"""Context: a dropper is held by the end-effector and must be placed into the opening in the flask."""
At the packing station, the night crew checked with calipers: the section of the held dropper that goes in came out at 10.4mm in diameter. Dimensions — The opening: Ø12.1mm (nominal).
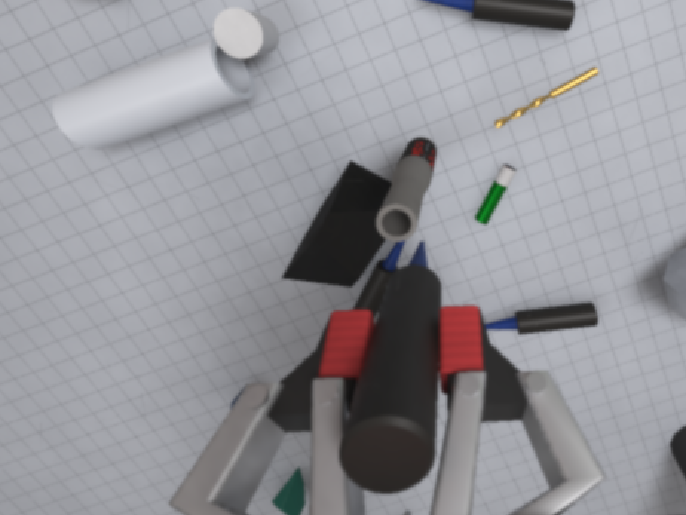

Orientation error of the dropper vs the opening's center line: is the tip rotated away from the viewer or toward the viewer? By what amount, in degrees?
away, 3 deg
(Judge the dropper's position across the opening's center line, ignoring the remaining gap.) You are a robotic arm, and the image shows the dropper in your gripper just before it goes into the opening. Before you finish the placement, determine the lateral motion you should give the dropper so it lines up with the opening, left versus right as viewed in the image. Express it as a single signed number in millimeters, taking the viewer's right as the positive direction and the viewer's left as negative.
-12 mm
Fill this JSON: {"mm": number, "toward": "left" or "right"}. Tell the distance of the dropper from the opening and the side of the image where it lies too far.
{"mm": 12, "toward": "right"}
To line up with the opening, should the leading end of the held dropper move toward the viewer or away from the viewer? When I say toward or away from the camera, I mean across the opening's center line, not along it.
toward
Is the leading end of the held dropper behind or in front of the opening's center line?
behind
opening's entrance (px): [396, 223]
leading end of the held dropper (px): [422, 243]
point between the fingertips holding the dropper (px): [408, 321]
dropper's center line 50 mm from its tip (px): [410, 316]
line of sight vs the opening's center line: 25 deg
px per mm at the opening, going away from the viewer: 2.3
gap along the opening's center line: 3 mm
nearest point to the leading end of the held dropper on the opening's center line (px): [395, 226]
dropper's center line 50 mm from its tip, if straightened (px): [408, 322]
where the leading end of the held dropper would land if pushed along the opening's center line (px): [422, 239]
